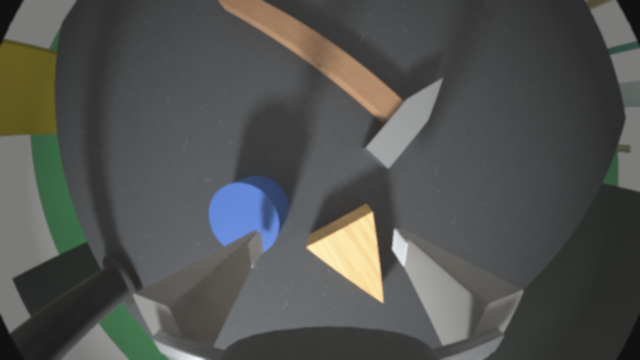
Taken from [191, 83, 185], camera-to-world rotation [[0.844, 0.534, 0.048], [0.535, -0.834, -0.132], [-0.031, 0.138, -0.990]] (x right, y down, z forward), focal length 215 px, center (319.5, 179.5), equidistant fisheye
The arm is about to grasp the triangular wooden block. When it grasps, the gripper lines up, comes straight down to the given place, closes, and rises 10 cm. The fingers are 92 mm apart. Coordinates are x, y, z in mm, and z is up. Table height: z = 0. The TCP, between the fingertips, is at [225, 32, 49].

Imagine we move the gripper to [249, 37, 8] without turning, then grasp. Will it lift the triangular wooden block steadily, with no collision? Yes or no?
Yes

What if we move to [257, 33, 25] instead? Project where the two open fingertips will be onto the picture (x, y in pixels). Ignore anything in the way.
[304, 248] and [412, 243]

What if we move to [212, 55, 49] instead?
[261, 205] and [398, 203]
